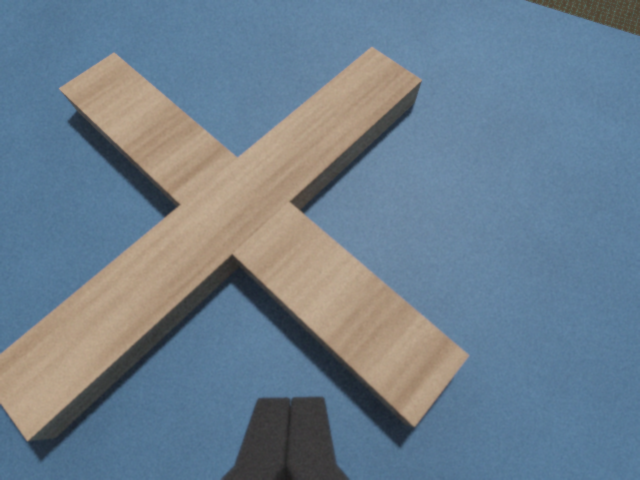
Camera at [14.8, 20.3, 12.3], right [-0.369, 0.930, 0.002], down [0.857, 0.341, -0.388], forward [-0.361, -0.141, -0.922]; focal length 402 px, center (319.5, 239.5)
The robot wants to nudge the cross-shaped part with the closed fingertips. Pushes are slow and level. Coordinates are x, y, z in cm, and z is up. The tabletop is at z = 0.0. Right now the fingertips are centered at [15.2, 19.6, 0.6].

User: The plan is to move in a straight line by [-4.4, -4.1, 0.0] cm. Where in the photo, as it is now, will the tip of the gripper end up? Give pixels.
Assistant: [229, 225]

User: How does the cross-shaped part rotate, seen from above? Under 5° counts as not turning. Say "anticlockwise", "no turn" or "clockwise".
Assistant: no turn
